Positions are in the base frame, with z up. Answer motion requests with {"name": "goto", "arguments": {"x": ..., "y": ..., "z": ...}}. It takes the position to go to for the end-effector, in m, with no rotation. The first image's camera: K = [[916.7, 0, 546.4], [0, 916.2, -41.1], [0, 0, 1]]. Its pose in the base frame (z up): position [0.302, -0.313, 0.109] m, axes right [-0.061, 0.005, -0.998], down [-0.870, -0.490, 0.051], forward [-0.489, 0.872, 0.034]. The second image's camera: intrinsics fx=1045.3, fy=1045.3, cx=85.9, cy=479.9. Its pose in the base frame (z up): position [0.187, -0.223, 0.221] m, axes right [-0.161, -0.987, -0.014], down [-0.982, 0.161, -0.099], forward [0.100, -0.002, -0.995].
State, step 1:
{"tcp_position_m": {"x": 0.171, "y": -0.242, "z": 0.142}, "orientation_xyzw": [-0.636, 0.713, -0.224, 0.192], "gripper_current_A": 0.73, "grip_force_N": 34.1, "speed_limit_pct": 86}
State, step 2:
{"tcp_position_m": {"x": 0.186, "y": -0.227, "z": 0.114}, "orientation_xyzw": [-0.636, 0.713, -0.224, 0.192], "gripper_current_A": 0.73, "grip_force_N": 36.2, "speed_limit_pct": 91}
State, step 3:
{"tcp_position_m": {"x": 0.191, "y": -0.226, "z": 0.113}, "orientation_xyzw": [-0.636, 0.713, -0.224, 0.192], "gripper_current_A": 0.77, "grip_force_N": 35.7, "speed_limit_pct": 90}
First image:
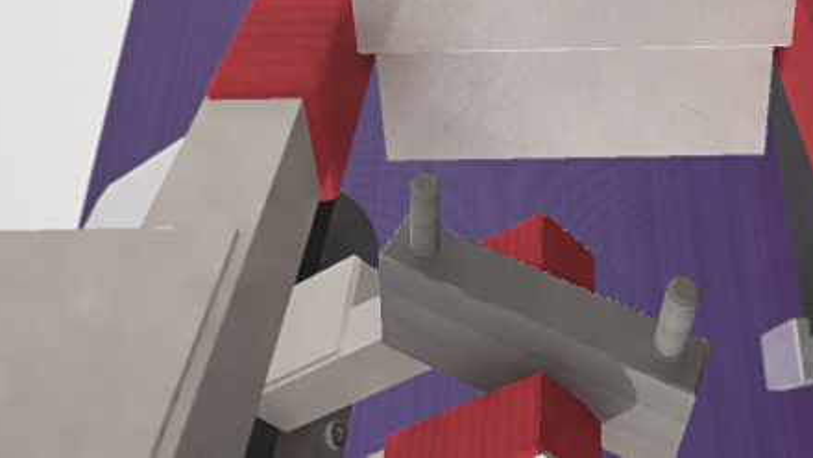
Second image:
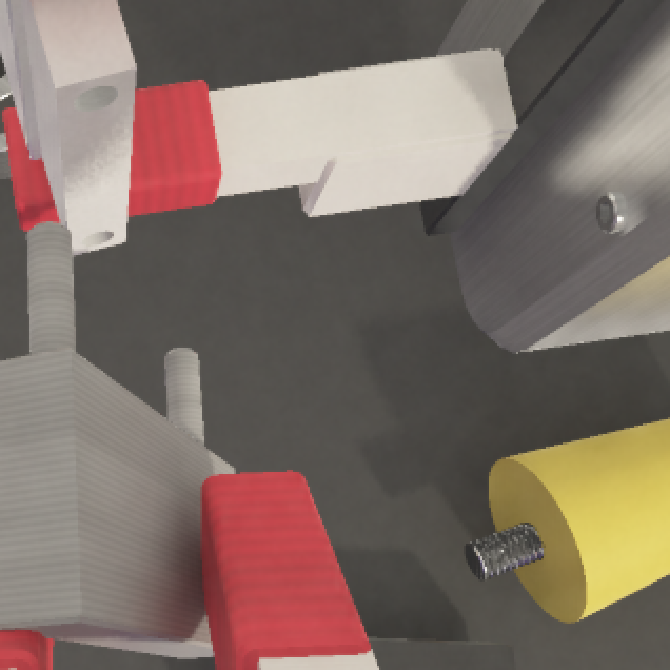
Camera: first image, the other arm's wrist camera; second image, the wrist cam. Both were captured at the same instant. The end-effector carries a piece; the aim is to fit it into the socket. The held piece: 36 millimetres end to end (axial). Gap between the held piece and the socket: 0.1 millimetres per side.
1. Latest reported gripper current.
0.77 A

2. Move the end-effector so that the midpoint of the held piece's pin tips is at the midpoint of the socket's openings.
{"name": "goto", "arguments": {"x": 0.206, "y": -0.226, "z": 0.109}}

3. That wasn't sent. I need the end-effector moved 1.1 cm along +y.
{"name": "goto", "arguments": {"x": 0.191, "y": -0.215, "z": 0.113}}

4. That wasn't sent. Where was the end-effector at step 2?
{"x": 0.186, "y": -0.227, "z": 0.114}
